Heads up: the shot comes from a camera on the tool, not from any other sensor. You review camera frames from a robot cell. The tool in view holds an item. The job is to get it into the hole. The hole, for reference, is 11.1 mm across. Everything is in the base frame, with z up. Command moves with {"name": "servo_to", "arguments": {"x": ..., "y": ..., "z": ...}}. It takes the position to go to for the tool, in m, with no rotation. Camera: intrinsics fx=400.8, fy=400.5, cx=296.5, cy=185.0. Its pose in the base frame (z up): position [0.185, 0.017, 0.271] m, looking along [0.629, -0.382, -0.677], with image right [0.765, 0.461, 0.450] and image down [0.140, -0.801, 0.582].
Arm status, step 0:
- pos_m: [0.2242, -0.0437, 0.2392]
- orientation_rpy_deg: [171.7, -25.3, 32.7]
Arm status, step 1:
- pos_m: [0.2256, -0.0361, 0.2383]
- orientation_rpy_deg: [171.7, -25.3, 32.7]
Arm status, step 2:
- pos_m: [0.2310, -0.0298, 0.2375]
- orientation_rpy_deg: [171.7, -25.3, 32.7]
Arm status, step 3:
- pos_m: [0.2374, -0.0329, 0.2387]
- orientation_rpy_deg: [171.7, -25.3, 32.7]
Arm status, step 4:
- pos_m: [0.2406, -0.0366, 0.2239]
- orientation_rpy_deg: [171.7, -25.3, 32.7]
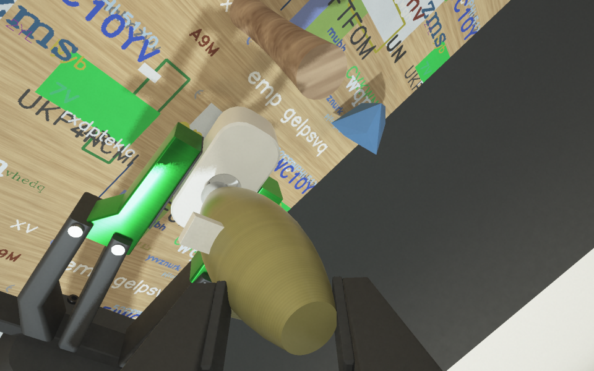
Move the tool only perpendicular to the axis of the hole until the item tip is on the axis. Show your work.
Now at [0.2406, -0.0366, 0.2239]
Move by [0.0017, 0.0024, 0.0007]
x: 0.2406 + 0.0017 = 0.2423
y: -0.0366 + 0.0024 = -0.0342
z: 0.2239 + 0.0007 = 0.2246
Answer: {"name": "servo_to", "arguments": {"x": 0.2423, "y": -0.0342, "z": 0.2246}}
